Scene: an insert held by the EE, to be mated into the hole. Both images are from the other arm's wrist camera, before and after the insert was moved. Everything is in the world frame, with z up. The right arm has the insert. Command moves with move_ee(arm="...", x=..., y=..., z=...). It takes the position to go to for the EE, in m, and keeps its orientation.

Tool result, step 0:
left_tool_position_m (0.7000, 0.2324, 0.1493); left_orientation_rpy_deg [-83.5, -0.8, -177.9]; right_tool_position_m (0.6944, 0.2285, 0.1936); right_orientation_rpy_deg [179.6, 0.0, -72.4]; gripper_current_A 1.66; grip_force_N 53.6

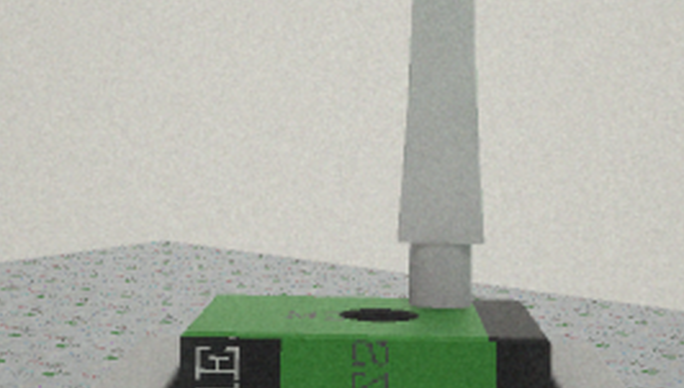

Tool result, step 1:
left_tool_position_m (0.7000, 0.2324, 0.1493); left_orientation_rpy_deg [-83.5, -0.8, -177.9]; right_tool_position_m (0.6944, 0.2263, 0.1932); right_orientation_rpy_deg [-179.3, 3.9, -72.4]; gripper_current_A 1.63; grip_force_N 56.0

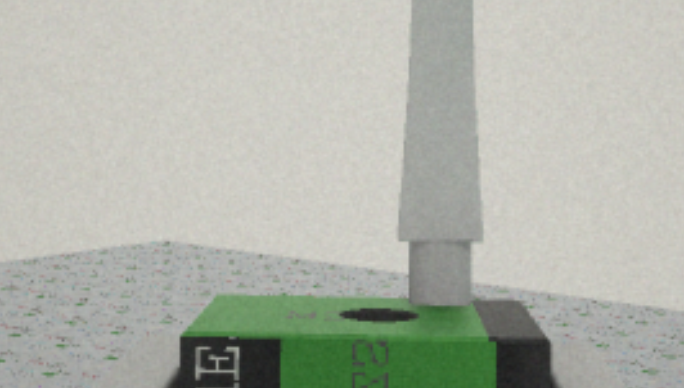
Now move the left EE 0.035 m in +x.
move_ee(arm="left", x=0.7350, y=0.2324, z=0.1493)
